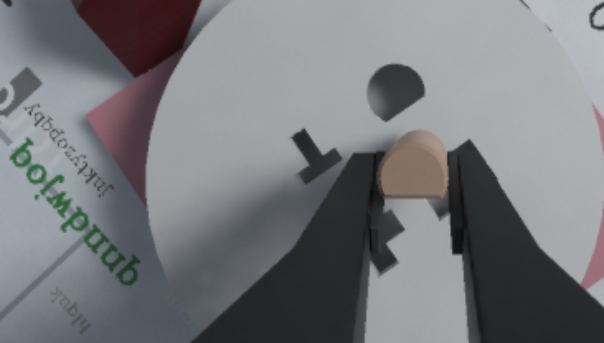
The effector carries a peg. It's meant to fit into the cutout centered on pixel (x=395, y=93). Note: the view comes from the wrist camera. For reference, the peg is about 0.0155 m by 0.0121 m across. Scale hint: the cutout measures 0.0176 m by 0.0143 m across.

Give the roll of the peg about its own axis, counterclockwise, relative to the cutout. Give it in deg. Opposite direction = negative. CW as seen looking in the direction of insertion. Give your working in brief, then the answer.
Across its tip, its midline runs from (396, 156) to (443, 156)
Matched to the cutout, that would run from (400, 170) to (439, 143)
So it's rolled about 35° clockwise
Final answer: -35

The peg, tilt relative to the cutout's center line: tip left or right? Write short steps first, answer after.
Tip at (419, 156)
30 mm back along its center line: (415, 169)
If it were straight, that would be at (419, 166)
The difference has a component of 4.0 px left
At about 4.2 px/mm, that's 4.0 / 4.2 = 1.0 mm
Its tail end leans asin(1.0 / 30) = 2° that way, so its tip points right
Final answer: right

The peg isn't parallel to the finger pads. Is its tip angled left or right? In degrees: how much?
right, 2°

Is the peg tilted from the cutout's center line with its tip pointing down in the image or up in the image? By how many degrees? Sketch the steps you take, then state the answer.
Tip at (419, 156)
30 mm back along its center line: (415, 169)
If it were straight, that would be at (419, 166)
The difference has a component of 2.9 px down in the image
At about 4.23 px/mm, that's 2.9 / 4.23 = 0.7 mm
Its tail end leans asin(0.7 / 30) = 1° that way, so its tip points up in the image
Final answer: up, 1°

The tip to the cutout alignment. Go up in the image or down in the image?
up

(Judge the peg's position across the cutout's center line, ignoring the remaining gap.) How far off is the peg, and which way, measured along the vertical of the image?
18.0 mm toward the bottom
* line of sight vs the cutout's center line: 2°

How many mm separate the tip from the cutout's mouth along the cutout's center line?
Can't tell exactly from nearly end-on: about 0 to 10 mm. A side view would help.
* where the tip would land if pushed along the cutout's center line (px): (419, 155)
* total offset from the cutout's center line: 19.4 mm
